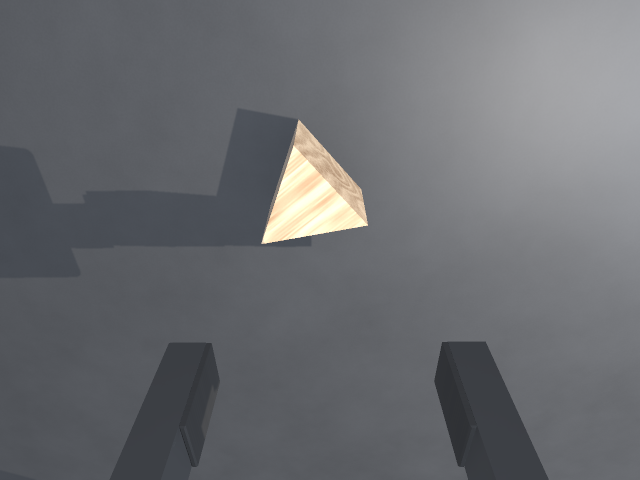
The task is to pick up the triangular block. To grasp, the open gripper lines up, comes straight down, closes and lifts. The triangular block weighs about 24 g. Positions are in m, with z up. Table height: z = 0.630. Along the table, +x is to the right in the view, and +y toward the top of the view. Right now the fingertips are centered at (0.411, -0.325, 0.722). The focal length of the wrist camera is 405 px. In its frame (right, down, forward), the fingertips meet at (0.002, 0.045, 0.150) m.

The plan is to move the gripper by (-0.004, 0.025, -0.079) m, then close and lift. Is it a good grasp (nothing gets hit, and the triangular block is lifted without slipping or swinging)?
Yes.

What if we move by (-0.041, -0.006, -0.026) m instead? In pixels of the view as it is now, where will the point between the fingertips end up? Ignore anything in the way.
(232, 325)

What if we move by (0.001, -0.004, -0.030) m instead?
(328, 313)

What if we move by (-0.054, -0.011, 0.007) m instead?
(180, 396)

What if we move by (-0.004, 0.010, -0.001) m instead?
(315, 340)

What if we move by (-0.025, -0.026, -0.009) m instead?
(267, 388)

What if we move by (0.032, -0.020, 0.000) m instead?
(407, 397)

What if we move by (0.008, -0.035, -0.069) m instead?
(340, 308)

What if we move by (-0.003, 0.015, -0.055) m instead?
(319, 246)
